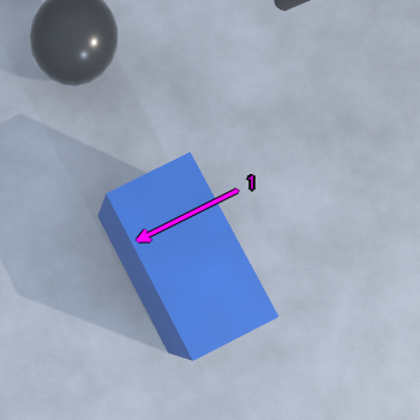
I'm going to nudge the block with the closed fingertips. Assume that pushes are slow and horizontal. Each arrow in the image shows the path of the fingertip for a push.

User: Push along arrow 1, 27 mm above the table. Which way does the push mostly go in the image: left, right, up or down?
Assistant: left

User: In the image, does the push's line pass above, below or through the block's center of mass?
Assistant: Above it

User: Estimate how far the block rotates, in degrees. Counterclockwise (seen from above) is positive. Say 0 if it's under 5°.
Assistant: 36
